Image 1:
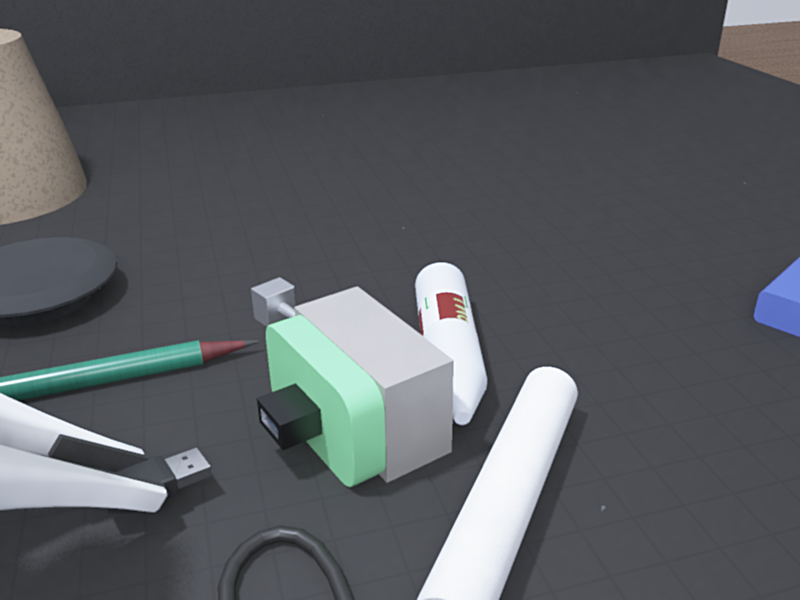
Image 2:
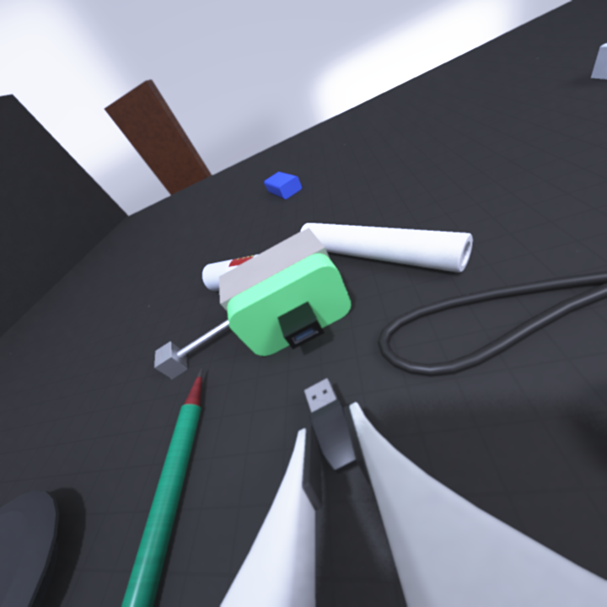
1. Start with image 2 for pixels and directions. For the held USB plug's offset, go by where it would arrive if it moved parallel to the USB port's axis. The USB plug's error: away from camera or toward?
Away from the camera.
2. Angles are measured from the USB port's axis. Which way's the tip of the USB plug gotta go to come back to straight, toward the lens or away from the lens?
Toward
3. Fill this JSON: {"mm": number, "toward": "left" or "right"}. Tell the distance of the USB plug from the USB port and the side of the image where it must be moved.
{"mm": 3, "toward": "right"}
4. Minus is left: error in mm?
-3 mm
